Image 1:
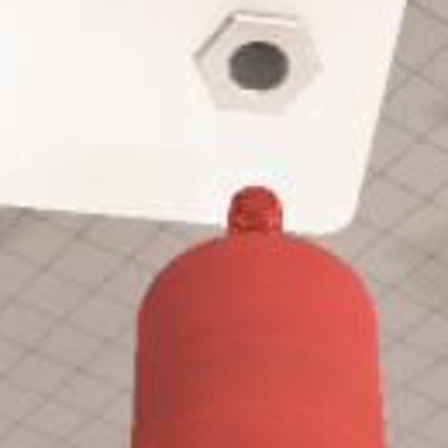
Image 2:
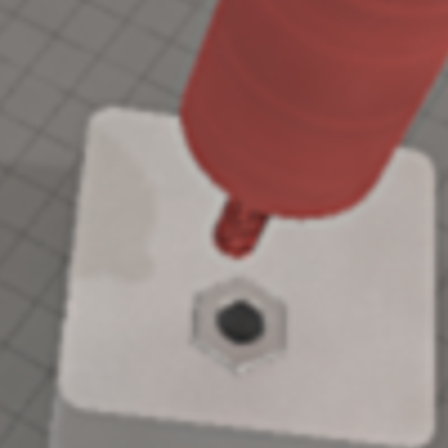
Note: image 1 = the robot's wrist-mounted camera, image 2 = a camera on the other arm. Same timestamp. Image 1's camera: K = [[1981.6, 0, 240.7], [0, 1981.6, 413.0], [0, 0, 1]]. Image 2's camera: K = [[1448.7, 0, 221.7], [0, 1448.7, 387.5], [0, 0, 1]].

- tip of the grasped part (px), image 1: (255, 207)
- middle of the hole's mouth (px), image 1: (257, 68)
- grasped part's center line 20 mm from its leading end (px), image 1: (256, 314)
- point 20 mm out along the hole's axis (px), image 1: (268, 172)
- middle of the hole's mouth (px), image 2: (241, 321)
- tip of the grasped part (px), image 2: (233, 240)
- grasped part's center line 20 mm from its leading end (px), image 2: (277, 146)
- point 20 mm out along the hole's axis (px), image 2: (267, 251)
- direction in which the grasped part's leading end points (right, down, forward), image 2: [-0.24, 0.44, 0.86]
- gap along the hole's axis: 20.4 mm
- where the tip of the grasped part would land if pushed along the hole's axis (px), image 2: (209, 312)
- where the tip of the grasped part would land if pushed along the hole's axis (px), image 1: (245, 99)

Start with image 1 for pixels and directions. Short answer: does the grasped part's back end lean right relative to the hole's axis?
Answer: no

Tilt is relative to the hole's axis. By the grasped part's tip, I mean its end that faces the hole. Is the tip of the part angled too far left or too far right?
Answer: Too far right

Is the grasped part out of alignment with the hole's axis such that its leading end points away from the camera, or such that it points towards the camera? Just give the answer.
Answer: away

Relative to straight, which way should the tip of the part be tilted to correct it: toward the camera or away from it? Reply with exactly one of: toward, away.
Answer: toward

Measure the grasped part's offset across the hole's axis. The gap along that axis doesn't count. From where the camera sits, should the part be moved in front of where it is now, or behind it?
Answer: in front

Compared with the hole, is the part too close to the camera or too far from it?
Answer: Too far
